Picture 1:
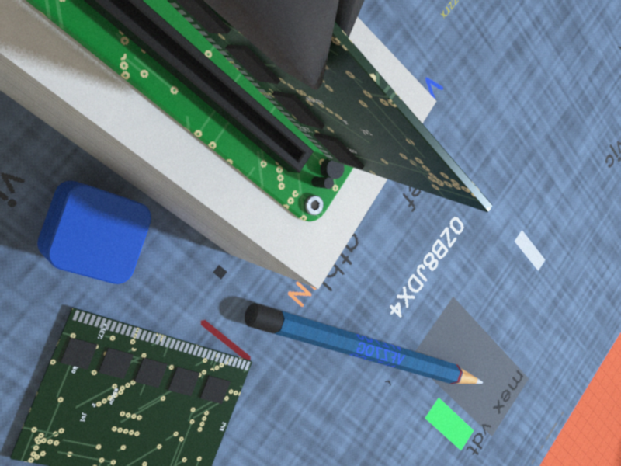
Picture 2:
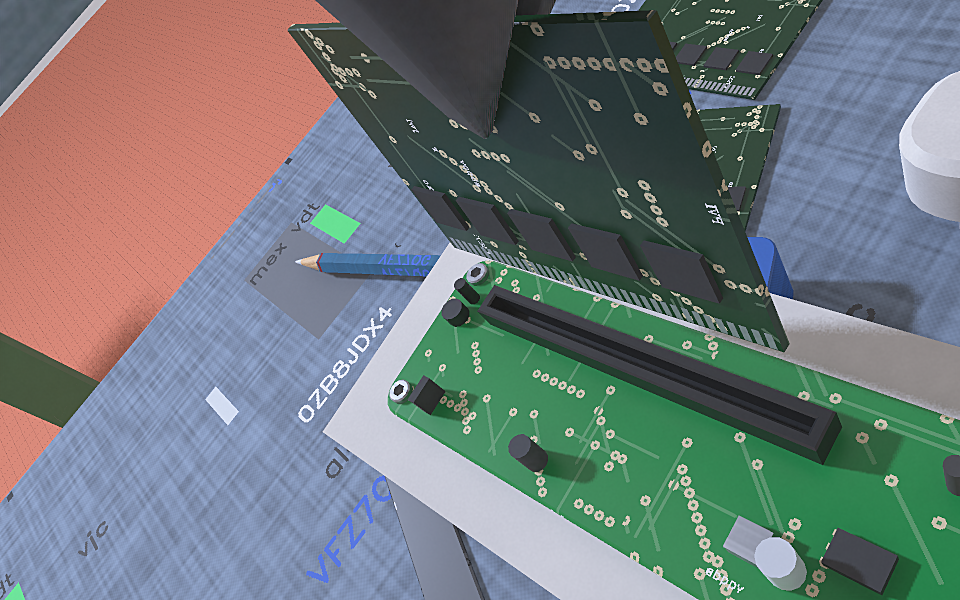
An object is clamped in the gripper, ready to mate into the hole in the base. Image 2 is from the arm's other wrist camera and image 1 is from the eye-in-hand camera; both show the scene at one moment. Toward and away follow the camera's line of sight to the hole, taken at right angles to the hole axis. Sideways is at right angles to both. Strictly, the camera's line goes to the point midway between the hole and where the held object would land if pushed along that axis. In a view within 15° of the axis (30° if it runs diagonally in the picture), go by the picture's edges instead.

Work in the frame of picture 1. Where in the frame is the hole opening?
(194,64)
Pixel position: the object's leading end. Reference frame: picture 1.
(222,50)
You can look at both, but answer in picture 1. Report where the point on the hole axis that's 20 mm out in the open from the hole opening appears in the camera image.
(225,56)
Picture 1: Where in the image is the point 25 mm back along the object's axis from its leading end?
(273,55)
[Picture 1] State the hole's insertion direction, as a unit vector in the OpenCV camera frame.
[-0.49, -0.12, 0.86]
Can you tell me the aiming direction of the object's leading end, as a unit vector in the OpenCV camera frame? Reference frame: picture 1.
[-0.48, -0.26, 0.84]
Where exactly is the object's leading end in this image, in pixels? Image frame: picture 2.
(588,286)
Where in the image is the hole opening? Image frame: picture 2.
(625,352)
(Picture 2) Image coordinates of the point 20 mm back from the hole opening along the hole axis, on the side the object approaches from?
(586,302)
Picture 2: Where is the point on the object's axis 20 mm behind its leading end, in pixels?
(539,209)
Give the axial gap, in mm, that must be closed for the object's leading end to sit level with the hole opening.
25.1 mm
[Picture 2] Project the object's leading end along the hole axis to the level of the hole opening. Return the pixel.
(637,351)
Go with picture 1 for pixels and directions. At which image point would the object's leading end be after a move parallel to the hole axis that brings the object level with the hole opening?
(185,62)
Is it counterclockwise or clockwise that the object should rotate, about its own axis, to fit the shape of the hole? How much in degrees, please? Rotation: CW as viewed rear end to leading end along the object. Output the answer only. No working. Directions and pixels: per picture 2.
1.2 degrees counterclockwise
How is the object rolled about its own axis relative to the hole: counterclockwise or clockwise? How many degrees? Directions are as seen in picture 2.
1.2 degrees clockwise
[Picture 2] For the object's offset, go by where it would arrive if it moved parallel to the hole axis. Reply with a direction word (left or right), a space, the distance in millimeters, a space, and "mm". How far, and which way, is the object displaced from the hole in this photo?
right 2.1 mm
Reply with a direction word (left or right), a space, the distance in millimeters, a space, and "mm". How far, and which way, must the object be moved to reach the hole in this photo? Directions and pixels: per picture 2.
left 2.1 mm
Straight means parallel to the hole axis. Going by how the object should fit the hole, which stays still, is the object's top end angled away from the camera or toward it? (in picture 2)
The top end is angled 7.1 degrees away from the camera.
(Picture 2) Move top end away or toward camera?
toward
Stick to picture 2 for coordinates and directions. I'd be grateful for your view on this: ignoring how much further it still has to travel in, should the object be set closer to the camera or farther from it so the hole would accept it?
farther
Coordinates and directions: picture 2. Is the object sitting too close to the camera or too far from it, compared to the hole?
Too close
